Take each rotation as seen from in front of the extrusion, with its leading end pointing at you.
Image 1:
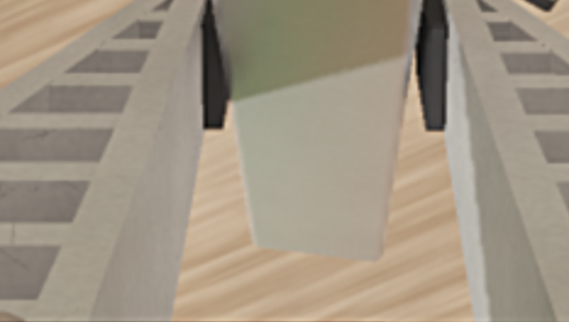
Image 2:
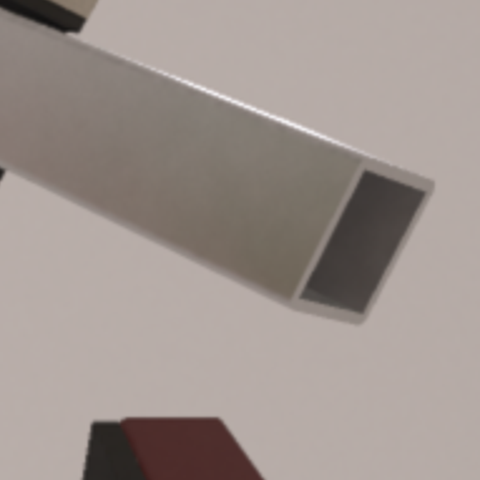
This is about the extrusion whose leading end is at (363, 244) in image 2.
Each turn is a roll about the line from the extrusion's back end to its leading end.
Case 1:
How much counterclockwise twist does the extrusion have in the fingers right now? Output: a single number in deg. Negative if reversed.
7.2
